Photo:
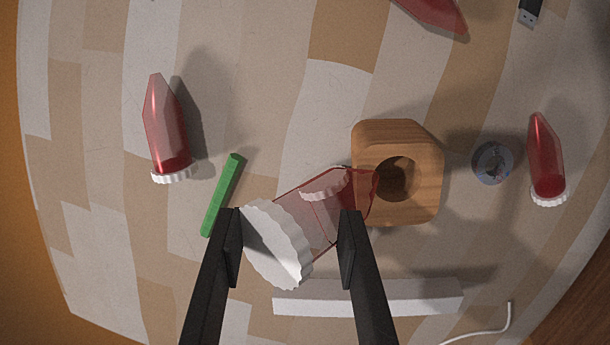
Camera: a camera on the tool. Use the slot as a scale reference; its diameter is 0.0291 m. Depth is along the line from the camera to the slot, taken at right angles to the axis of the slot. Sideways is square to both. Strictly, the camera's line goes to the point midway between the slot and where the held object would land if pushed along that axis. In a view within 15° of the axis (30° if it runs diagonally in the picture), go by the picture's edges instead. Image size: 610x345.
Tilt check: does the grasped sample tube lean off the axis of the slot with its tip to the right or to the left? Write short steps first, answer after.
Tip at (373, 176)
50 mm back along its center line: (306, 222)
If it were straight, that would be at (389, 236)
The difference has a component of 76.3 px to the left
At about 2.62 px/mm, that's 76.3 / 2.62 = 29.1 mm
Its back end leans asin(29.1 / 50) = 36° that way, so its tip points to the right
Answer: right

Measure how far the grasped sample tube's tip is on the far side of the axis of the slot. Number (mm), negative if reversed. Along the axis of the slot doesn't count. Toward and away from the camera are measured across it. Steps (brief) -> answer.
Tip at (373, 176), slot at (397, 179)
Gap along the axis ≈ 15.3 mm
Pushed straight in, it lands at (369, 163)
Its miss has a component of 24.5 px nearer to the camera
Scale that way ≈ 1.62 px/mm
Offset = 24.5 / 1.62 = 15.1 mm
Answer: -15.1

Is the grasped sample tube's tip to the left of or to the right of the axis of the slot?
left

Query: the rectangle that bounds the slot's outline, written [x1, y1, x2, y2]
[371, 156, 421, 202]

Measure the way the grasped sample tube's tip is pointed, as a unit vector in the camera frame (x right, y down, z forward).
[0.66, -0.36, 0.66]

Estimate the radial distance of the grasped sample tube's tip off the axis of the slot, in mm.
18.8 mm
